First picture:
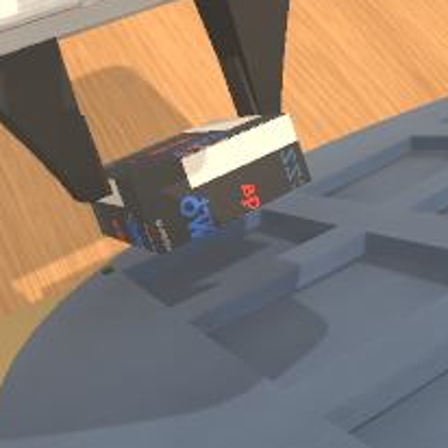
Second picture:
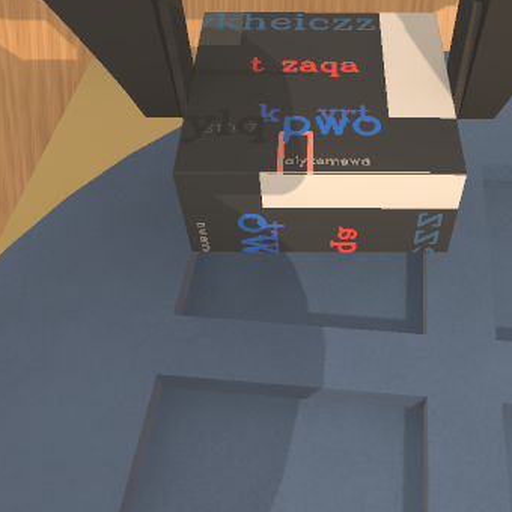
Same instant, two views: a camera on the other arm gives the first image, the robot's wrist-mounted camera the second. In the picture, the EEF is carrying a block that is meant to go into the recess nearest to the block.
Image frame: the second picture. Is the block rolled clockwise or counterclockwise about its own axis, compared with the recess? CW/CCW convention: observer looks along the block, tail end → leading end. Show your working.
Across its leading end, its midline runs from (206, 164) to (433, 165)
Matched to the recess, that would run from (207, 157) to (434, 172)
So it's rolled about 5° counterclockwise
Final answer: Counterclockwise

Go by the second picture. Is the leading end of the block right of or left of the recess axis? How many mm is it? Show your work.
Leading end at (320, 165), recess at (311, 229)
Gap along the axis ≈ 11.4 mm
Pushed straight in, it lands at (319, 203)
Its miss has a component of 8.5 px right
Scale that way ≈ 4.46 px/mm
Offset = 8.5 / 4.46 = 1.9 mm
Final answer: Right, 1.9 mm

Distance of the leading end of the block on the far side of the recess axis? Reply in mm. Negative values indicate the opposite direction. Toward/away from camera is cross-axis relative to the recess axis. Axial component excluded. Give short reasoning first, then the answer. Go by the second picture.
The second picture: leading end at (320, 165), recess at (311, 229)
The first picture: leading end at (201, 210), recess at (221, 251)
Let g be the gap along the axis, d the offset away from the second picture's camera, and s the offset to the right in the second picture
s ≈ 1.9 mm
In the second picture it looks 13.6 mm out along the axis: 0.67 g + 0.74 d - 0.01 s = 13.6
In the first picture it looks 13.3 mm out along the axis: 0.96 g + 0.26 d + 0.11 s = 13.3
Solving: g = 11.5 mm, d = 8.0 mm
Final answer: 8.0
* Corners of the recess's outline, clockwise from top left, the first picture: (120, 271), (260, 208), (338, 225), (169, 308)
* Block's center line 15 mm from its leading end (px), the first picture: (183, 163)
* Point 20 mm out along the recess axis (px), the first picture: (197, 187)
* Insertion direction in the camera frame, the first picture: [0.33, 0.94, 0.06]
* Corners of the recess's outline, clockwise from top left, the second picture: (219, 145), (425, 159), (427, 334), (173, 314)
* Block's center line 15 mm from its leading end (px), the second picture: (320, 106)
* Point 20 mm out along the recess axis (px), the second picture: (310, 160)
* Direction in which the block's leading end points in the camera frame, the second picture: [-0.01, 0.58, 0.81]
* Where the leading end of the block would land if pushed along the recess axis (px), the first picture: (214, 245)
